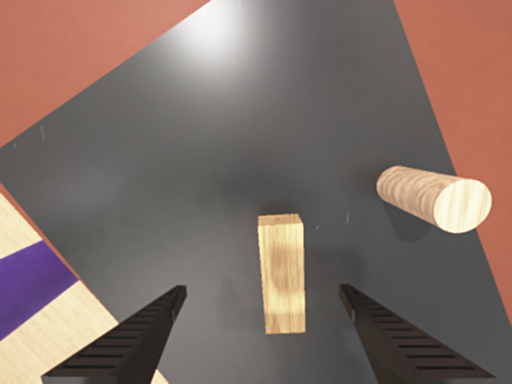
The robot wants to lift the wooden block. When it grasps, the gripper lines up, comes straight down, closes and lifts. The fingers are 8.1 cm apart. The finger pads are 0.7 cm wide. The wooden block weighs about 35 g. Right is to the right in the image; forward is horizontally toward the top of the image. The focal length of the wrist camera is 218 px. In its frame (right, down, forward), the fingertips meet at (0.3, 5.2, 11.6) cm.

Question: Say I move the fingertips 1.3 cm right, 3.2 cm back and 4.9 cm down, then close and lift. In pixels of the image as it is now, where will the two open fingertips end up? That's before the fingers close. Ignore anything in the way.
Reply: (226, 284) and (329, 283)

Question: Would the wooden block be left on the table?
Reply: No.
